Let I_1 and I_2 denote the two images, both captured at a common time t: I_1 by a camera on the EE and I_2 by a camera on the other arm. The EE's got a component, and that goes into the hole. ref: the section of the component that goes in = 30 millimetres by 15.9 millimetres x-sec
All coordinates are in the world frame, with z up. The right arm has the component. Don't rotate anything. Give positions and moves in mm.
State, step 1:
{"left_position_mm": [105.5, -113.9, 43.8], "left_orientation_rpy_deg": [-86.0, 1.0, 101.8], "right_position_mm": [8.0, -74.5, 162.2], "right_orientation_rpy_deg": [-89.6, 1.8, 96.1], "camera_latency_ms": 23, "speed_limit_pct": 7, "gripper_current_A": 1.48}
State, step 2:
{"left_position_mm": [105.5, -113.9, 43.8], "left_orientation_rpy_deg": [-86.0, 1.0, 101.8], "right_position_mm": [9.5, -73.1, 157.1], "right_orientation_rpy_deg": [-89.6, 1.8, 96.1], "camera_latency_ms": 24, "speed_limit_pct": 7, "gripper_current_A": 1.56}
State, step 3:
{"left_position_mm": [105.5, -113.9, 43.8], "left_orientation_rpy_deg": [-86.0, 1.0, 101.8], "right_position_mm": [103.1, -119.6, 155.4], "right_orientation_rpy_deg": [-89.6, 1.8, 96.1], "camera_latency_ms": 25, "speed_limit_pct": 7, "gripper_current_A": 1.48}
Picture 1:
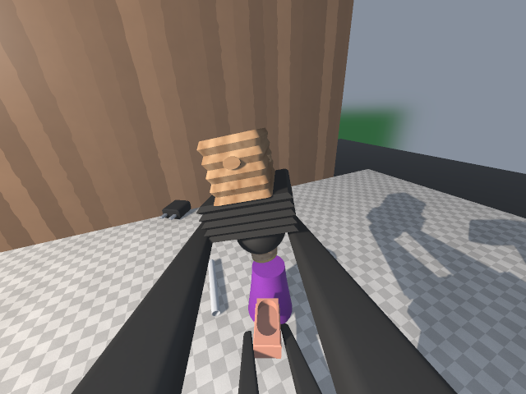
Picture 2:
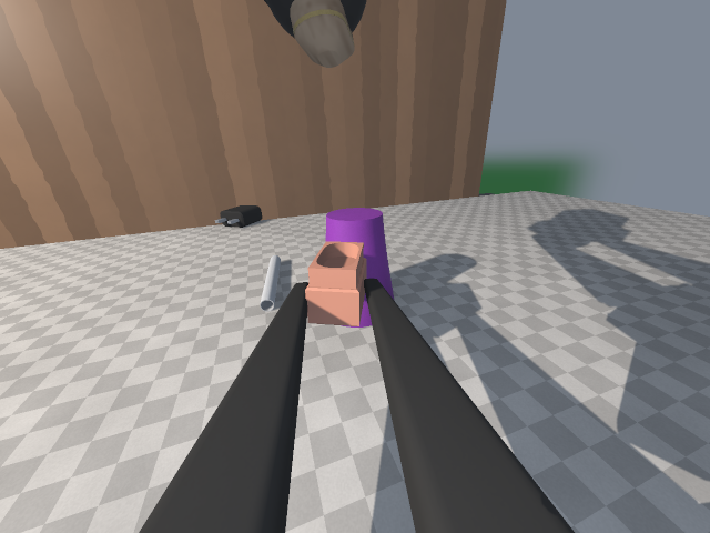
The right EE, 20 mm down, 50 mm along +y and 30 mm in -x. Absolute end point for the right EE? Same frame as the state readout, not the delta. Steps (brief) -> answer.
Now at [103.1, -119.6, 155.4]
Move by [-30.0, 50.0, -20.0]
x: 103.1 - 30.0 = 73.1
y: -119.6 + 50.0 = -69.6
z: 155.4 - 20.0 = 135.4
Answer: [73.1, -69.6, 135.4]
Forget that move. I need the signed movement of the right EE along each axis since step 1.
[95.1, -45.1, -6.8]
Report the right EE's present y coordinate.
-119.6 mm
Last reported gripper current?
1.48 A
